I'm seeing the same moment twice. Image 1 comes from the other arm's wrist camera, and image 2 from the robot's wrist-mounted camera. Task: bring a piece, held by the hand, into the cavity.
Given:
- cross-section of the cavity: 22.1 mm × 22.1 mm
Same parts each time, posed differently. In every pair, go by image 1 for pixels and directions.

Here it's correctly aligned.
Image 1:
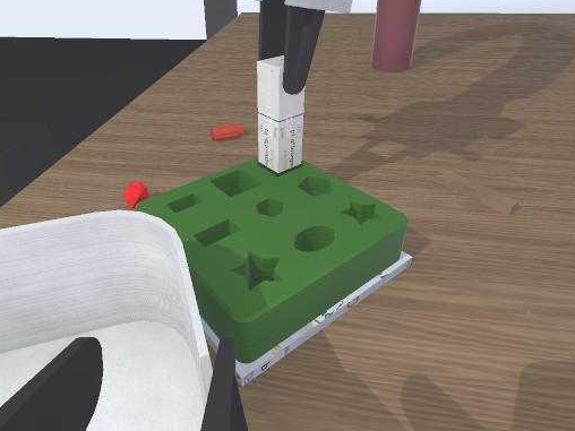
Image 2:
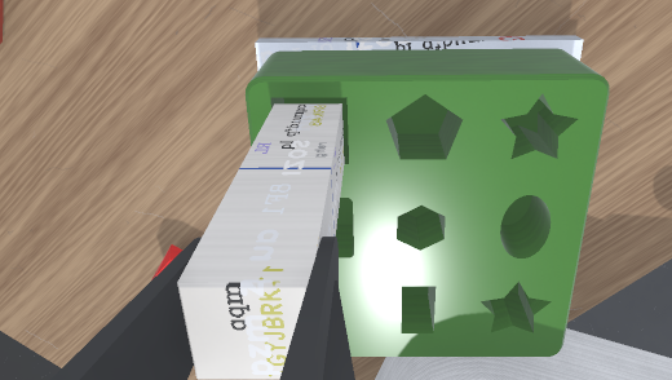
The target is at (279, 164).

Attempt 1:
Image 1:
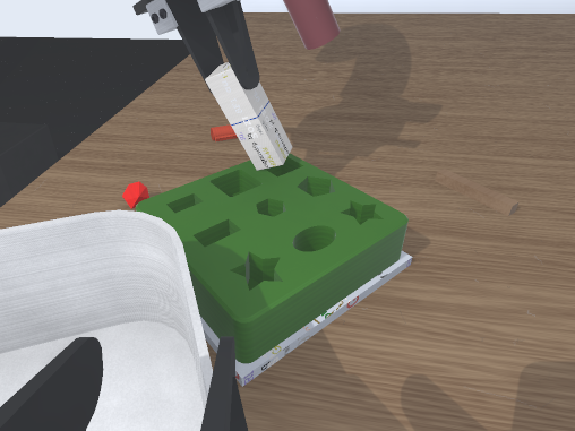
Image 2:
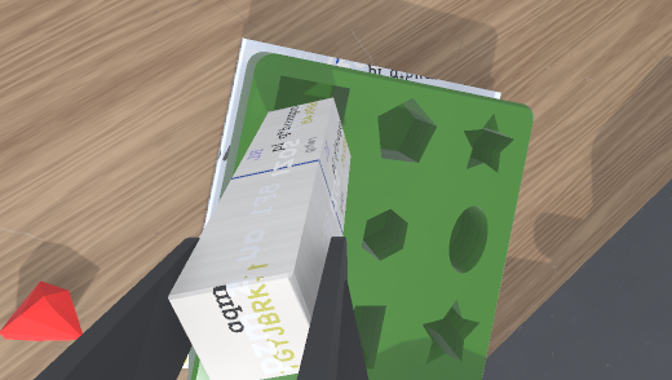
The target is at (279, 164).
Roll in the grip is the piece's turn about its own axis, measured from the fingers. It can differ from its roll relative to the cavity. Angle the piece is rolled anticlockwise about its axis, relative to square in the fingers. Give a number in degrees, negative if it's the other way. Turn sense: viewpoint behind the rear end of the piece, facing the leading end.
13

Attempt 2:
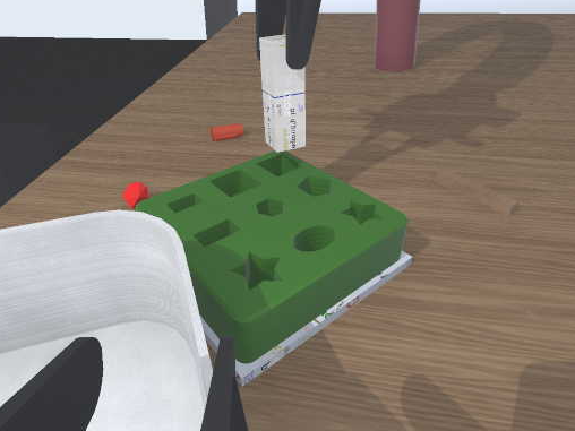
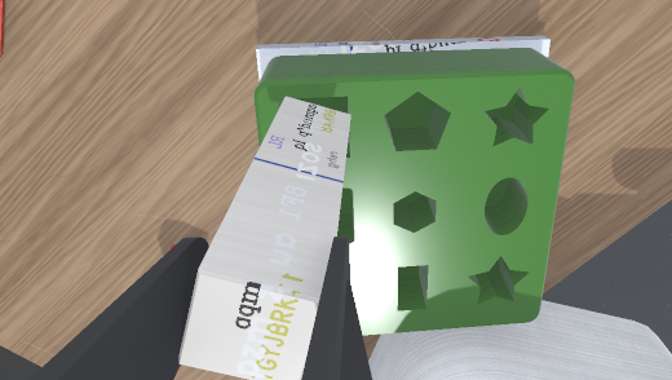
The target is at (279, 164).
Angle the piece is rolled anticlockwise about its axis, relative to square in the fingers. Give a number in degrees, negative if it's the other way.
-18

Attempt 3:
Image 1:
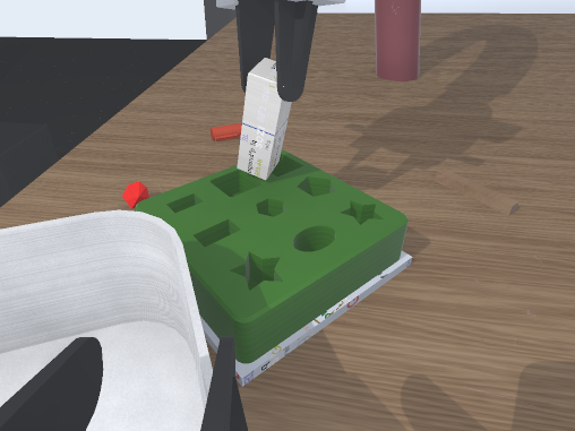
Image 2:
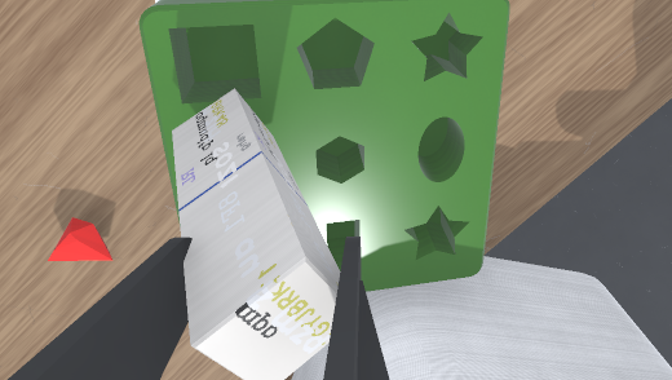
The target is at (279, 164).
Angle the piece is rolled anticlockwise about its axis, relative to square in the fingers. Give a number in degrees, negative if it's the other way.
27

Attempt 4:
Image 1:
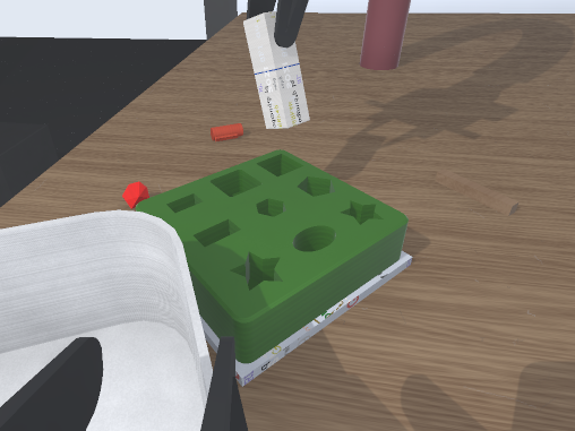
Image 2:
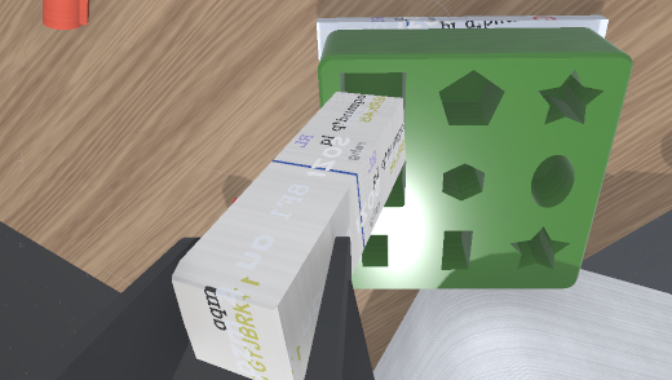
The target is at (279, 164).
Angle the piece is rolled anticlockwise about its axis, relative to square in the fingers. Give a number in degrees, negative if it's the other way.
4
